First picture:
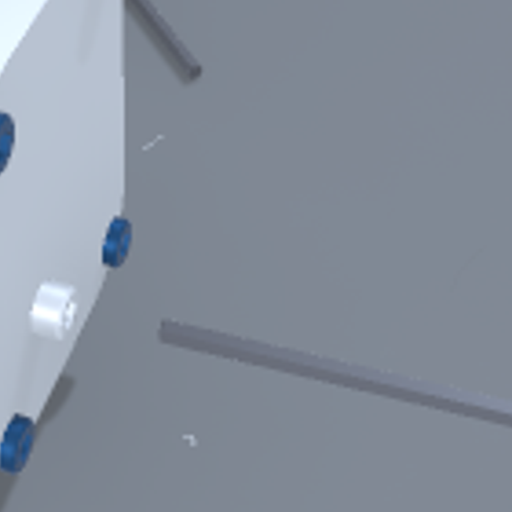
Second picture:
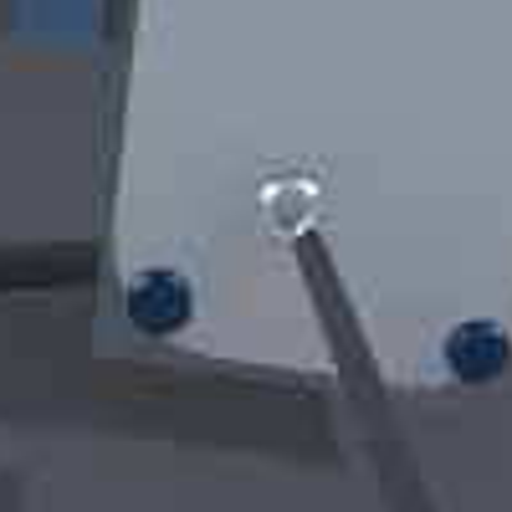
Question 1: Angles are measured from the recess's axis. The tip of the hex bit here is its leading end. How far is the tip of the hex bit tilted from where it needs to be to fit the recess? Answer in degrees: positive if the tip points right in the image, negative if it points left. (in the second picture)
-3°
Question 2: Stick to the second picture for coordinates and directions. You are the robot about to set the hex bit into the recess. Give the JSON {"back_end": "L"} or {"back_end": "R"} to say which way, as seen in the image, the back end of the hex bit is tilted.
{"back_end": "R"}
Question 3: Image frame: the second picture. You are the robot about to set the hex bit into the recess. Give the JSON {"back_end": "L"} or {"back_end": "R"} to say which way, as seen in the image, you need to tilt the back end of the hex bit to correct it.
{"back_end": "L"}
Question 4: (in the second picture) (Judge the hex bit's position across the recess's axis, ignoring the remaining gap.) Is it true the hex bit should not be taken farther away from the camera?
No
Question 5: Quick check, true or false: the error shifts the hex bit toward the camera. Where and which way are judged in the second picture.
True
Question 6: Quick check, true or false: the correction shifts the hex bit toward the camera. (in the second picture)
False
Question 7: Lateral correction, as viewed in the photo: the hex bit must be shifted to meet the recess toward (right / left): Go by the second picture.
Left
